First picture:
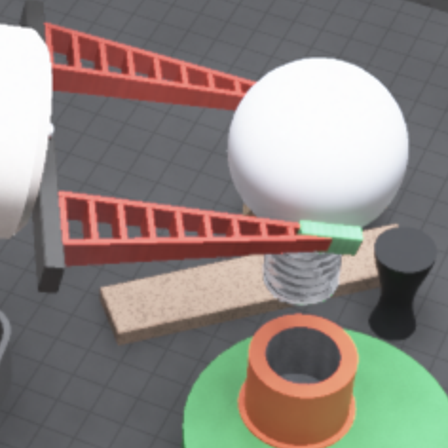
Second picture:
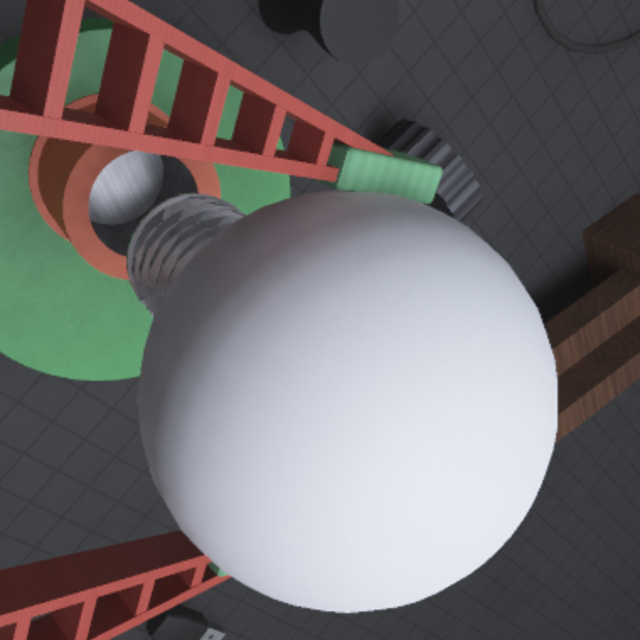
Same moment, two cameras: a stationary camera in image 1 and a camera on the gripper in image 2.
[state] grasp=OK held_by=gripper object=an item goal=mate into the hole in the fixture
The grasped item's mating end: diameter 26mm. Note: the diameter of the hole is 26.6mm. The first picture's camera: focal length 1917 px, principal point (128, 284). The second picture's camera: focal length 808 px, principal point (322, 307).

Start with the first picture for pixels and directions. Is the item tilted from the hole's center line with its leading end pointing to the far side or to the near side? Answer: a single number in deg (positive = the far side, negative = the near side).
-1
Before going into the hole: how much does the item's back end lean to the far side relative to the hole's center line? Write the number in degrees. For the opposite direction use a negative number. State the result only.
1
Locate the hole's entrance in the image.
(303, 355)
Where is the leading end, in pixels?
(300, 279)
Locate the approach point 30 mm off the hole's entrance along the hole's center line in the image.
(310, 297)
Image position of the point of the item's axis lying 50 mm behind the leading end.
(314, 170)
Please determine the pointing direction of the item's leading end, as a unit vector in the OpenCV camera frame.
[-0.03, 0.69, 0.73]
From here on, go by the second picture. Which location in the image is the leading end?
(188, 254)
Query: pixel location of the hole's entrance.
(145, 205)
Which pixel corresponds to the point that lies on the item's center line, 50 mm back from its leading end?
(314, 366)
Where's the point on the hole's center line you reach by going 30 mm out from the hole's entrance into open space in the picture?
(191, 248)
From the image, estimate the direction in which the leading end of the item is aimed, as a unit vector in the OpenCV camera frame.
[-0.50, -0.38, 0.78]
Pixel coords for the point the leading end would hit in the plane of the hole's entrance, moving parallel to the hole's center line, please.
(129, 198)
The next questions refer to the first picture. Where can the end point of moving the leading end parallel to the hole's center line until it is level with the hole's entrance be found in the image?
(291, 353)
